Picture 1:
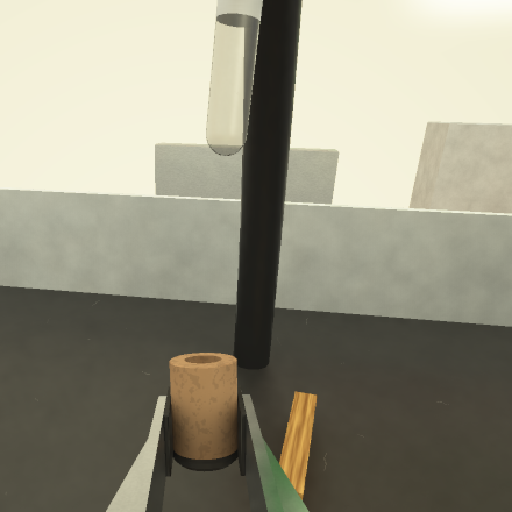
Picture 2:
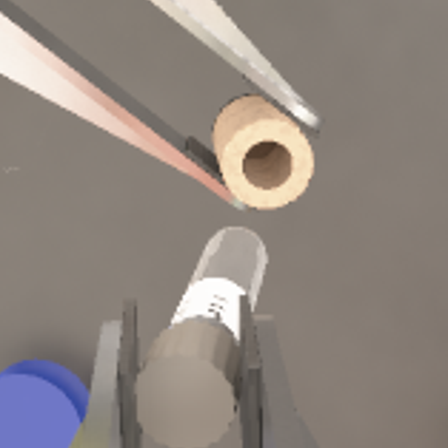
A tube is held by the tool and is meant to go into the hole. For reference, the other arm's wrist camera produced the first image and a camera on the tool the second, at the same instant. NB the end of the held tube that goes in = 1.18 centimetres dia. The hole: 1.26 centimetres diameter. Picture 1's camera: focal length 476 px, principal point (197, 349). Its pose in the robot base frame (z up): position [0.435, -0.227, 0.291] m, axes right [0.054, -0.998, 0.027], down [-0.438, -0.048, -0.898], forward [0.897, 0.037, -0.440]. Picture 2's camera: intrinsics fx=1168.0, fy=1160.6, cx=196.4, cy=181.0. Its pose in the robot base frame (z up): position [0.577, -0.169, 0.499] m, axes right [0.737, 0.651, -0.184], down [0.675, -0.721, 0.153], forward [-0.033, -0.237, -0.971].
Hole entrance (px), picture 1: (202, 359)
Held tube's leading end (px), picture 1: (224, 155)
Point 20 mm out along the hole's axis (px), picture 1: (201, 299)
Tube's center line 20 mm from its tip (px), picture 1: (232, 77)
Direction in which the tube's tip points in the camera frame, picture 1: [-0.09, 0.93, 0.35]
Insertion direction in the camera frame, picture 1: [0.03, 0.98, 0.19]
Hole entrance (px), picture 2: (267, 165)
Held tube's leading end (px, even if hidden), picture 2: (238, 248)
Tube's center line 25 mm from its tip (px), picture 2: (222, 293)
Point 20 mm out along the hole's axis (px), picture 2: (277, 187)
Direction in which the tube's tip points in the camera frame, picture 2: [0.15, -0.26, 0.95]
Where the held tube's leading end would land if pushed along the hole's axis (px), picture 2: (215, 165)
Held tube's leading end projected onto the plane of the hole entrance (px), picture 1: (228, 365)
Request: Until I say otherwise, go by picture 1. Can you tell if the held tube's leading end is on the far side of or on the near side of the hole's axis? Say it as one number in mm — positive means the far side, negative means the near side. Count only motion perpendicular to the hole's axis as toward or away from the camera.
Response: -9.8
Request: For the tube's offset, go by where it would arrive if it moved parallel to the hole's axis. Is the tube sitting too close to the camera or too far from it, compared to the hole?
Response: Too close
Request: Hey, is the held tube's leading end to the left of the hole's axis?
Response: No
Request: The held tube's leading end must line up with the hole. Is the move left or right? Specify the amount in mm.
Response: 8.1 mm left
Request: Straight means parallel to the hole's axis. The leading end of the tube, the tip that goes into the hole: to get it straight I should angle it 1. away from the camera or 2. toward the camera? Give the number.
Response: 2
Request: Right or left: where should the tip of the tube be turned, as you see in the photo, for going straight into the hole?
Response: right
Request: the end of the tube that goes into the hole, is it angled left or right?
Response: left
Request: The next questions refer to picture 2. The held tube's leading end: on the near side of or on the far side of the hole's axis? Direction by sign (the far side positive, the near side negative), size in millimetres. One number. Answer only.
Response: -4.4
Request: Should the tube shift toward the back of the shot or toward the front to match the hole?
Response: Toward the back
